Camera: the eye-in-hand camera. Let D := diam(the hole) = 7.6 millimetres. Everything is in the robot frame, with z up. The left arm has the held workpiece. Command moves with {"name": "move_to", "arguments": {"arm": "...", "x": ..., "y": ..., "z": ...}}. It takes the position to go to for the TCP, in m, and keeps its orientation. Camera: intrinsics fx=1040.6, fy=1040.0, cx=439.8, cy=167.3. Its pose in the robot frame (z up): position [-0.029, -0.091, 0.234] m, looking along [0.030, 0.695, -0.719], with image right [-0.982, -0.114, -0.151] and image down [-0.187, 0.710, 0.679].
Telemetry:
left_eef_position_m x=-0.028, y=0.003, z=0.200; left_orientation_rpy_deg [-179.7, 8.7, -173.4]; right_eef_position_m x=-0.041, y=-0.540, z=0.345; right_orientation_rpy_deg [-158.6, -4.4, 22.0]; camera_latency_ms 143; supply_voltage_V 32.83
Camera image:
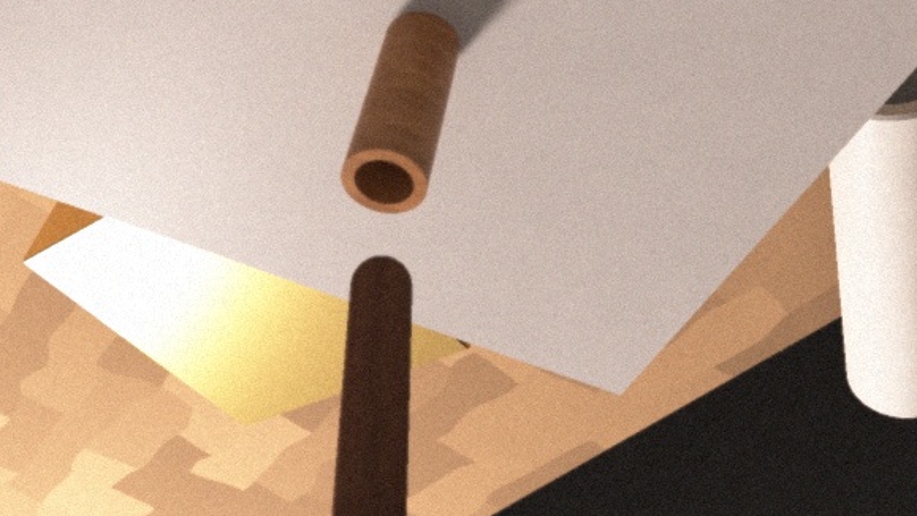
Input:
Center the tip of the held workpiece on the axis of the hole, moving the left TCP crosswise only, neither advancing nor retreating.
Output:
{"name": "move_to", "arguments": {"arm": "left", "x": -0.026, "y": -0.001, "z": 0.200}}
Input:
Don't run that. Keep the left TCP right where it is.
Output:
{"name": "move_to", "arguments": {"arm": "left", "x": -0.028, "y": 0.003, "z": 0.200}}
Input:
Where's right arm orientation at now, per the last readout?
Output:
[-158.6, -4.4, 22.0]
